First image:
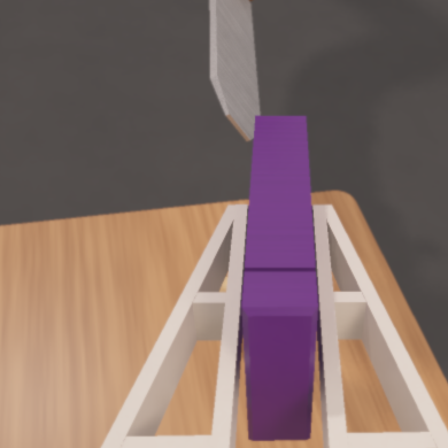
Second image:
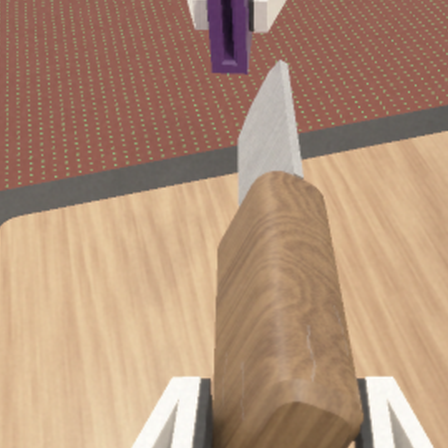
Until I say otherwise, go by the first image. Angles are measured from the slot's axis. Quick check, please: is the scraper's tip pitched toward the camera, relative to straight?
No

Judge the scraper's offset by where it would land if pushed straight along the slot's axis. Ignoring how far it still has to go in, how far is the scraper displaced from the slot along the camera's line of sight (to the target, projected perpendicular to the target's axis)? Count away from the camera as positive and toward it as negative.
+4.0 mm

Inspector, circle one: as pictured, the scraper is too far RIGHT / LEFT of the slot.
Left

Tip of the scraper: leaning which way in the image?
Right

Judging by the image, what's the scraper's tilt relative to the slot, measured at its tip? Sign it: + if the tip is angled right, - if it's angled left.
5.5°

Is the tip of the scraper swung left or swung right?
It's swung right.
